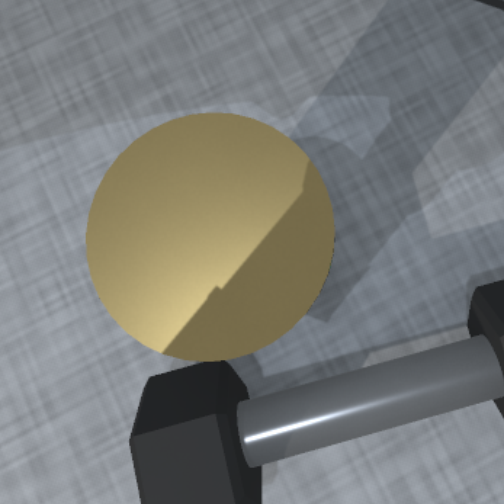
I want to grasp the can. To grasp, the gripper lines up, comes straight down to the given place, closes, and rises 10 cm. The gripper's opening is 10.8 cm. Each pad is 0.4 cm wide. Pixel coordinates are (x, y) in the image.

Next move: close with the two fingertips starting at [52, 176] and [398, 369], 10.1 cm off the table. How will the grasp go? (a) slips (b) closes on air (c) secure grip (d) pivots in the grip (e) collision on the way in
c
